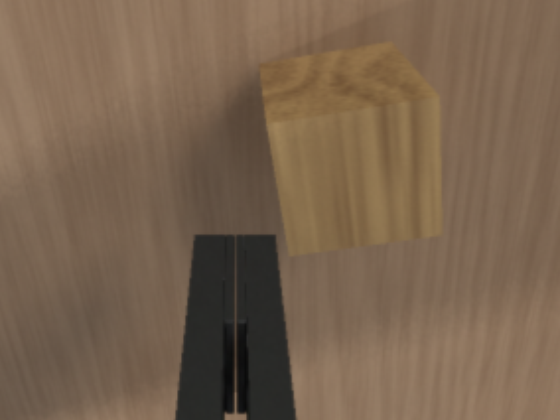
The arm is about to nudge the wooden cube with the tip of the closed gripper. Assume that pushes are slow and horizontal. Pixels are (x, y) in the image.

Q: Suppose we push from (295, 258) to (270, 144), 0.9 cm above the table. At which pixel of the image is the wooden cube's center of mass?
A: (343, 142)

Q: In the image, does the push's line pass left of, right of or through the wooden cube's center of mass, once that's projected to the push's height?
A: Left of it

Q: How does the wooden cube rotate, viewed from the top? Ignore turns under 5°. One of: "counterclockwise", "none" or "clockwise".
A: clockwise
